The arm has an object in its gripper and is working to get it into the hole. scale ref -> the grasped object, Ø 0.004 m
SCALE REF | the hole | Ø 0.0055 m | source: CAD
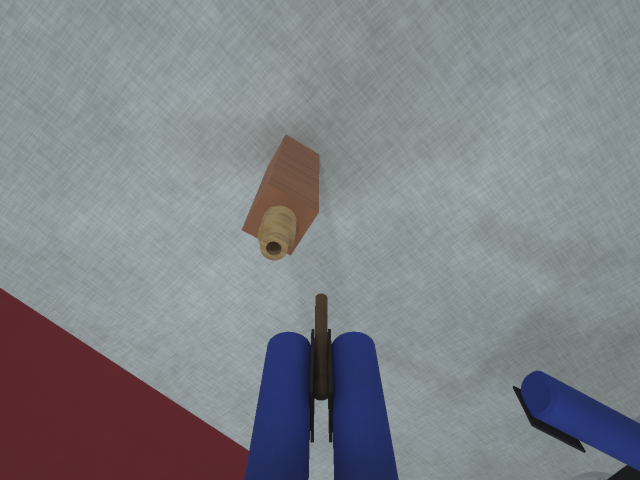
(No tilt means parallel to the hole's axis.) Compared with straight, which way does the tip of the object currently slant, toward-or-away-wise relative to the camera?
Toward the camera
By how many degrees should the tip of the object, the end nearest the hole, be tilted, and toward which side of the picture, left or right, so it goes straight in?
1.6° to the right
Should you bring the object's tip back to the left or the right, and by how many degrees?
The right, 1.6°
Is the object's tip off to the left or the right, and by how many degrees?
The left, 1.6°
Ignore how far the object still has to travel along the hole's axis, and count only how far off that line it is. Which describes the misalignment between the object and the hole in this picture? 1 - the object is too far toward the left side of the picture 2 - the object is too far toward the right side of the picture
2
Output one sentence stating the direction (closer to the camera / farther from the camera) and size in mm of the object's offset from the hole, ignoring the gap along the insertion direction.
The object is 10.5 mm farther from the camera.
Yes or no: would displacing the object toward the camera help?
Yes
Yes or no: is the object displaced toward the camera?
No
